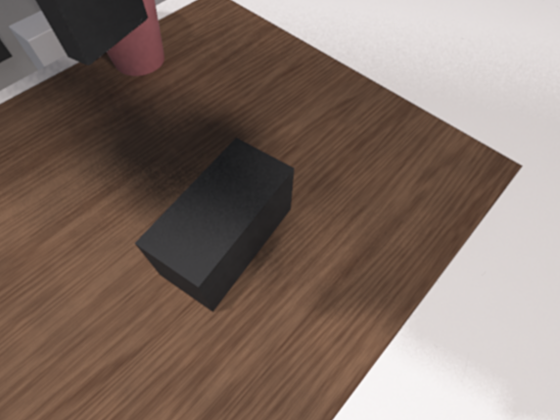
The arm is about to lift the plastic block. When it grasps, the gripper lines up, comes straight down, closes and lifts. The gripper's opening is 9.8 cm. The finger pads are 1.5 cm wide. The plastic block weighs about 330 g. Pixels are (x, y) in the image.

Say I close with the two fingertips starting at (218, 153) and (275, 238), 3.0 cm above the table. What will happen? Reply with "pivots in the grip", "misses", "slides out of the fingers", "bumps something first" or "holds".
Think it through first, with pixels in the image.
Way in: clear.
The fingers overlap it by 3.0 cm from their tips.
Width at the pads: 6.9 cm
Once gripped, the pads press on it about 20° from head-on.
Weight: about 330 g
Center of mass: (224, 223), 3.1 cm horizontally from the middle of where it's gripped
That's more twist than the pads can resist.
Answer: pivots in the grip
